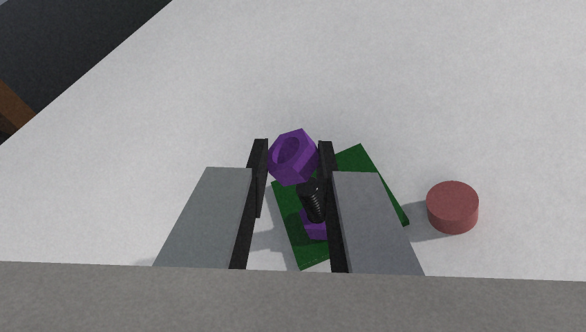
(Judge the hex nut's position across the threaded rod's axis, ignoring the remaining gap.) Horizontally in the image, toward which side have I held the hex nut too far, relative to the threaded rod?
The right.

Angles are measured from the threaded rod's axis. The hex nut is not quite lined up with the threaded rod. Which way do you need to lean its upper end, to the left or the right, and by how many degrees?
To the right, 15°

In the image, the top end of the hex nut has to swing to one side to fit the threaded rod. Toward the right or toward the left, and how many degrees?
Toward the right, 15°

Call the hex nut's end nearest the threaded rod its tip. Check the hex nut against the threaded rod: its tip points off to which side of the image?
Right

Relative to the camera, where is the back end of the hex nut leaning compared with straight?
Away from the camera

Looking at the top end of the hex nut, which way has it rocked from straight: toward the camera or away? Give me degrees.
Away from the camera, 5°

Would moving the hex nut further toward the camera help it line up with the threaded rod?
No

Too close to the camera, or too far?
Too close.

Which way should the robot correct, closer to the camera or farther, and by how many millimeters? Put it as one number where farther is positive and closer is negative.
+9.0 mm
